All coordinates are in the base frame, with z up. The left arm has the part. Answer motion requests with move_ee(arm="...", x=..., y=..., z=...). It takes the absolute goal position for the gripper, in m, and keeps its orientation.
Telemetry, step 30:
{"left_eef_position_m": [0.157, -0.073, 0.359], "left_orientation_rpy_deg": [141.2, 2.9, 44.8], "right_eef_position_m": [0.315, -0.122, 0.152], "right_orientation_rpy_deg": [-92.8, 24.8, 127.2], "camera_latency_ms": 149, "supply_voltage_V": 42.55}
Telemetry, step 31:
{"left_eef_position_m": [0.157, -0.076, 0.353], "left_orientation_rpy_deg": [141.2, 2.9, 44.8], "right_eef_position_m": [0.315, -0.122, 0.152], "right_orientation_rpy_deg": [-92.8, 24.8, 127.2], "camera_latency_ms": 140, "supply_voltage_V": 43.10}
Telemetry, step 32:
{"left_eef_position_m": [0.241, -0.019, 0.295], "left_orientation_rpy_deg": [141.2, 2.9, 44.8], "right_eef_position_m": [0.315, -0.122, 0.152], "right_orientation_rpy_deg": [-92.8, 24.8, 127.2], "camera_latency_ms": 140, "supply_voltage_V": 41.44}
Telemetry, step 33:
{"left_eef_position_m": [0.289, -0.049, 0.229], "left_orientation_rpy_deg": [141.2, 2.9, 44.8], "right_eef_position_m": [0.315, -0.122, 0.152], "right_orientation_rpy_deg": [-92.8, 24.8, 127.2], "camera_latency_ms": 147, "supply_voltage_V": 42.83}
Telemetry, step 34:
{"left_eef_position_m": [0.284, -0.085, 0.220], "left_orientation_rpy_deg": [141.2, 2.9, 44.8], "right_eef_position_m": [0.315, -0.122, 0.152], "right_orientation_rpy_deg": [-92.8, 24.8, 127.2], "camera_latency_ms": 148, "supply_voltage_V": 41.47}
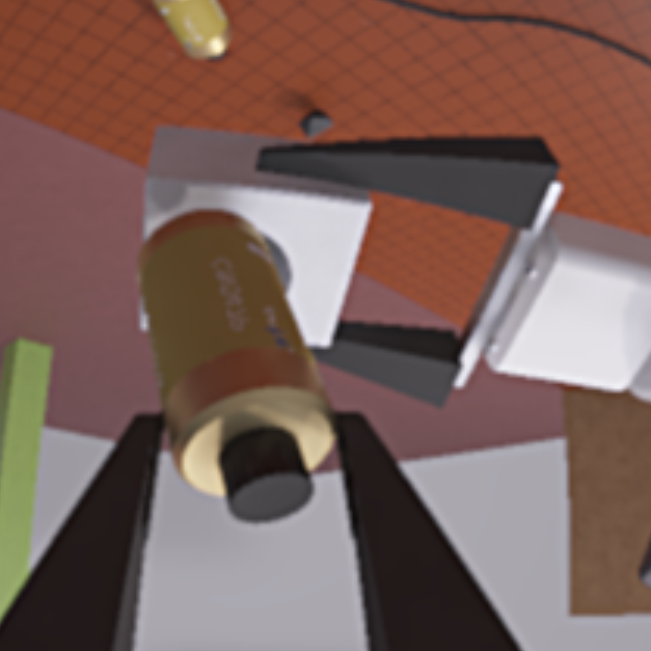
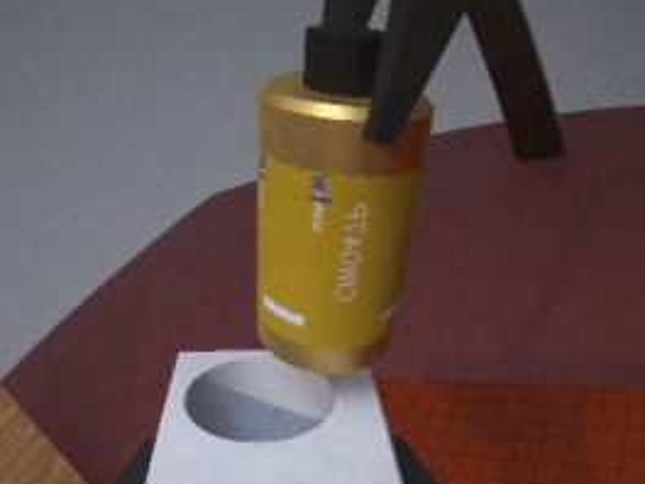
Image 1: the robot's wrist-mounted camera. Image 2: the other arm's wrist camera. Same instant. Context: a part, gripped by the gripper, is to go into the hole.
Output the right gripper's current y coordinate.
-0.122
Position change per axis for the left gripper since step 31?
[0.127, -0.009, -0.133]
